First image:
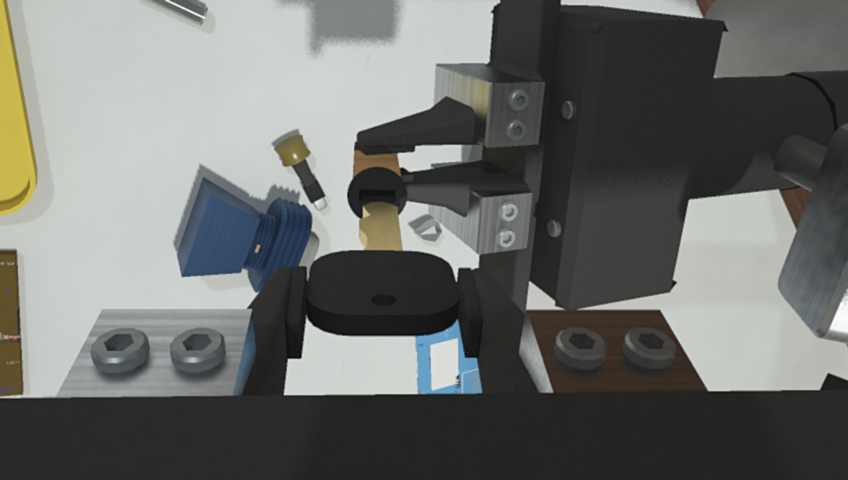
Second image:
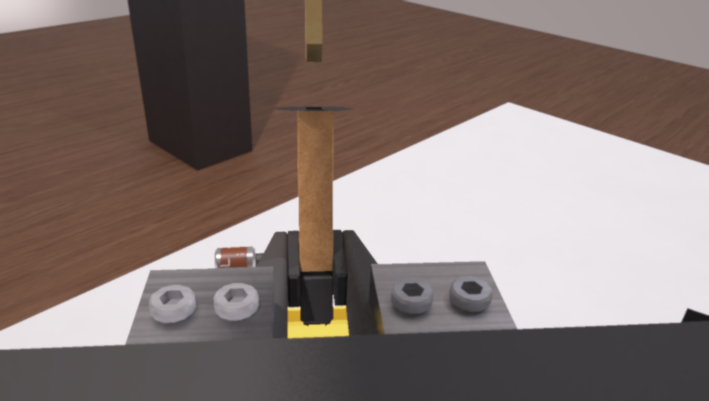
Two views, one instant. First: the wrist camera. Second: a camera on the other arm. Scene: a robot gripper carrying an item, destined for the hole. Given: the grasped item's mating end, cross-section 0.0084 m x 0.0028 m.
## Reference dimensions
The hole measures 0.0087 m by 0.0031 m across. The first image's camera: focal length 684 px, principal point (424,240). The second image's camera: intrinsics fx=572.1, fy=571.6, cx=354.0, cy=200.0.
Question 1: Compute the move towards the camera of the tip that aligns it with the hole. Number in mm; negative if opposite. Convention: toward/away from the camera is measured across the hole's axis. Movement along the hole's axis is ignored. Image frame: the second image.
0.0
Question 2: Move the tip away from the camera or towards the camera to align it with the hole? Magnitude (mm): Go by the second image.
0.0 mm
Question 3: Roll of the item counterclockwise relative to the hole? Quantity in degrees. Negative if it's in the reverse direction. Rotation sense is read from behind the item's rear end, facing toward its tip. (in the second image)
0
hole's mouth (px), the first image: (377,195)
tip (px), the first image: (377,207)
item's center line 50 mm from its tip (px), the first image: (383,313)
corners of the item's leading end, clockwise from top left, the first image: (372,201), (383,201), (383,213), (372,213)
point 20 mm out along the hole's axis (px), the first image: (379,225)
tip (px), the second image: (313,62)
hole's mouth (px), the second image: (314,108)
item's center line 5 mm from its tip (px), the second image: (313,33)
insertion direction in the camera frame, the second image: [-0.01, 0.98, 0.21]
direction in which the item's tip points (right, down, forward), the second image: [0.00, 0.98, 0.21]
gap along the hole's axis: 8.4 mm
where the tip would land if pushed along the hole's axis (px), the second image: (314,108)
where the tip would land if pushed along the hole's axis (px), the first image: (377,195)
